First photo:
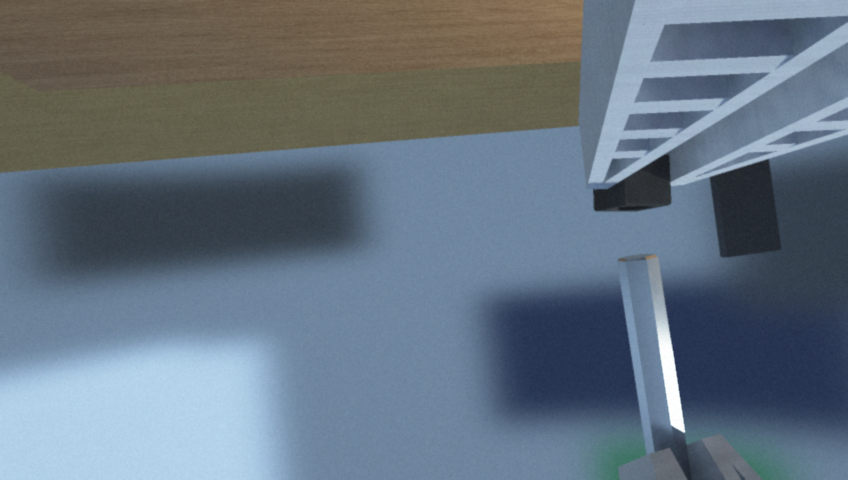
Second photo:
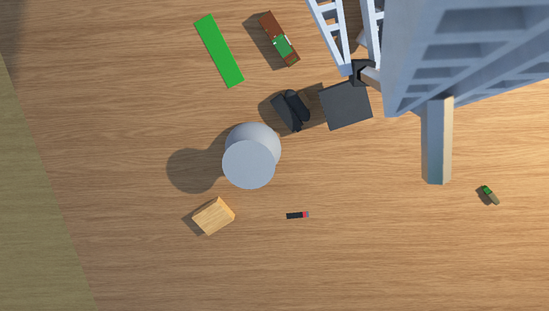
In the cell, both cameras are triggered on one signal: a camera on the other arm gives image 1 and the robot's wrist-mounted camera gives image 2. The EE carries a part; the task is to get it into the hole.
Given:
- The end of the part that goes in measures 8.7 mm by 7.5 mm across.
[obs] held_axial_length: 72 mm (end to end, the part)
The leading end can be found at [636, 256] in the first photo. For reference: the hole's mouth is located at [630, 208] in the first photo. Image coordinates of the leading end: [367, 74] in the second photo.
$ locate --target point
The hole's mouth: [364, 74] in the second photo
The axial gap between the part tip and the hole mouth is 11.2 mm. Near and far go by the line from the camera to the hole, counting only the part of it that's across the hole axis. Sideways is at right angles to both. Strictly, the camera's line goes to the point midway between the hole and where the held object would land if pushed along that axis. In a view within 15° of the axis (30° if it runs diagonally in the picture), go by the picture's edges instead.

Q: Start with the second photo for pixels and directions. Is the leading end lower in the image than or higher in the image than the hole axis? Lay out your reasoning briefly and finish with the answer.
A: Leading end at [367, 74], hole at [364, 74]
Gap along the axis ≈ 11.2 mm
Pushed straight in, it lands at [364, 72]
Its miss has a component of 2.6 px toward the top of the picture
Scale that way ≈ 1.92 px/mm
Offset = 2.6 / 1.92 = 1.4 mm
Answer: Higher
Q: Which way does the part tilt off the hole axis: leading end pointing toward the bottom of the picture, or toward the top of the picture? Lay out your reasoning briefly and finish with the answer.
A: Leading end at [367, 74]
50 mm back along its center line: [410, 96]
If it were straight, that would be at [388, 90]
The difference has a component of 6.2 px toward the bottom of the picture
At about 2.89 px/mm, that's 6.2 / 2.89 = 2.1 mm
Its rear end leans asin(2.1 / 50) = 2° that way, so its leading end points toward the top of the picture
Answer: Up
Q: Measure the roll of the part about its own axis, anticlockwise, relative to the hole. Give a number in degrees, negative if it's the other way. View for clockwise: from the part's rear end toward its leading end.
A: +9
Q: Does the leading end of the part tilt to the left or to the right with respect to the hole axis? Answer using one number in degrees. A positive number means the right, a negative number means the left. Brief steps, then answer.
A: Leading end at [367, 74]
50 mm back along its center line: [410, 96]
If it were straight, that would be at [388, 90]
The difference has a component of 23.5 px to the right
At about 2.96 px/mm, that's 23.5 / 2.96 = 7.9 mm
Its rear end leans asin(7.9 / 50) = 9° that way, so its leading end points to the left
Answer: -9
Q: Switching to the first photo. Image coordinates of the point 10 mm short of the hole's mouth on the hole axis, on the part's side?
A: [632, 251]
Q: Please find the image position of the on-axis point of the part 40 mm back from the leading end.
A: [662, 426]
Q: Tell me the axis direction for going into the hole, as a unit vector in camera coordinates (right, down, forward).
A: [-0.01, -1.00, 0.06]
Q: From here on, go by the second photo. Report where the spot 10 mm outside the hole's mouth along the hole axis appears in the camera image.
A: [367, 76]
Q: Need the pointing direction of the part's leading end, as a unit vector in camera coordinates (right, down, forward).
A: [-0.02, -0.40, 0.91]
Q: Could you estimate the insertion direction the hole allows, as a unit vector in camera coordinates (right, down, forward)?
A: [0.14, -0.36, 0.92]
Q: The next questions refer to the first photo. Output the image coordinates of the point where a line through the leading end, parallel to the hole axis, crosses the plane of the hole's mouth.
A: [634, 207]
